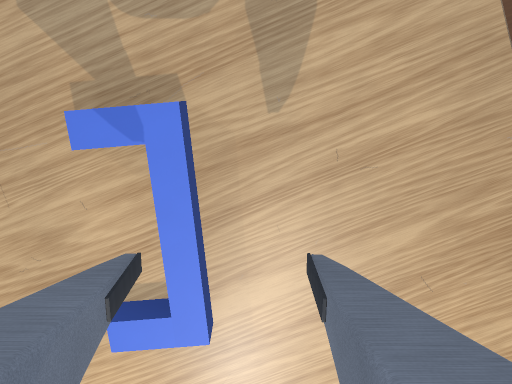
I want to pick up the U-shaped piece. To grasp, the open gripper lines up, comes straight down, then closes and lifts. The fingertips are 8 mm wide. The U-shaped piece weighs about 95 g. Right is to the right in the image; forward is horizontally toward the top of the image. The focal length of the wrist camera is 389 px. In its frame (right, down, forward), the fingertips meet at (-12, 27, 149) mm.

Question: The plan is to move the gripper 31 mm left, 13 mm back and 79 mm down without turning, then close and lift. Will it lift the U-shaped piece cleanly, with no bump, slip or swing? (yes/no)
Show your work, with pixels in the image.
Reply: Open fingertips: (127, 227) and (235, 228)
Their height above the table: 12 mm
Way in: clear.
The fingers overlap it by 12 mm from their tips.
Width at the pads: 20 mm
Once gripped, the pads press on it about 5° from head-on.
Weight: about 95 g
Center of mass: (163, 228), 9 mm horizontally from the middle of where it's gripped
The pads can hold that.
Answer: yes

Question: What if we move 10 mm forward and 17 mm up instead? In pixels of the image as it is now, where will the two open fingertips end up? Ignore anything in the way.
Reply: (125, 254) and (314, 255)

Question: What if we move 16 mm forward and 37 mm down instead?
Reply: (161, 195) and (296, 196)

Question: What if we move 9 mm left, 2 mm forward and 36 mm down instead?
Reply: (142, 227) and (276, 228)

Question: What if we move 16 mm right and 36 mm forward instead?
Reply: (179, 169) and (354, 170)
